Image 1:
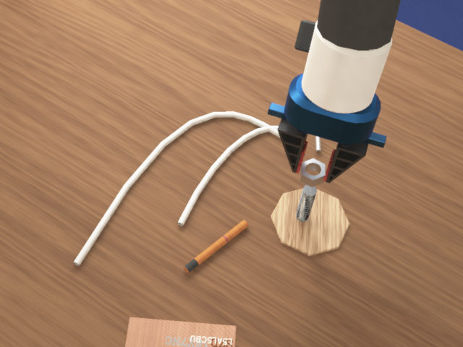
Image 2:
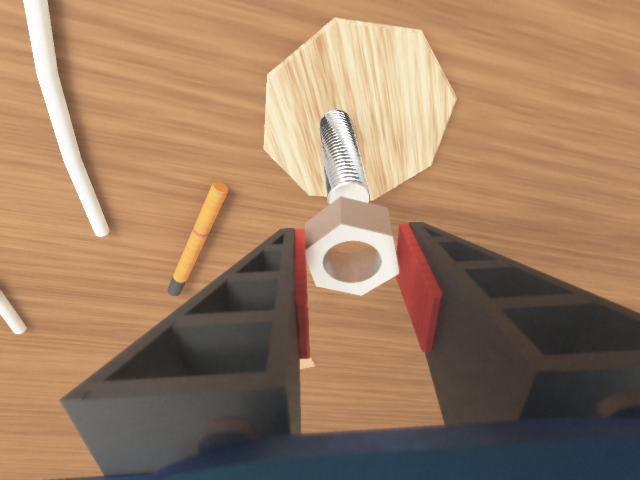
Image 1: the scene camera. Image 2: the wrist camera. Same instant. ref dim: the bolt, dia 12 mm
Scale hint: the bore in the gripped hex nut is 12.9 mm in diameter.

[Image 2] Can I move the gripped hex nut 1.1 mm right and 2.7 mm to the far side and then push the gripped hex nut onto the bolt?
Not yet. Tilt the gripped hex nut's back end 4 deg right and 2 deg to the far side, pivoting on its leading end. Then make that move, and slide it straight on.
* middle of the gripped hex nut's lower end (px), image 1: [312, 176]
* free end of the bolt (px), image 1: [310, 189]
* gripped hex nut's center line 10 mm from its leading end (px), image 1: [313, 169]
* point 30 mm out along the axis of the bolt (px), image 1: [315, 170]
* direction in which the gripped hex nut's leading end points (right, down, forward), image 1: [0.01, 0.59, 0.81]
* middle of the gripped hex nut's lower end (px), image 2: [350, 232]
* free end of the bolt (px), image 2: [349, 199]
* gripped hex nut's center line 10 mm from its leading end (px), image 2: [352, 262]
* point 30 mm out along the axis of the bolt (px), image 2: [364, 283]
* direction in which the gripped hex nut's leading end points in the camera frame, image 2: [0.03, -0.66, 0.75]
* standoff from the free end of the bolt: 16.2 mm
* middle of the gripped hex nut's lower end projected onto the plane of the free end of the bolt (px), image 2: [343, 192]
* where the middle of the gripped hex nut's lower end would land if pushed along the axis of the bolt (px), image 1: [309, 187]
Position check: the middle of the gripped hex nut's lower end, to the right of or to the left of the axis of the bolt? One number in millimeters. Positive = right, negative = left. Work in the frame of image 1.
-1.5
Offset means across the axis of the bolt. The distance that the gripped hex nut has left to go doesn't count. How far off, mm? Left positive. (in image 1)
1.5 mm
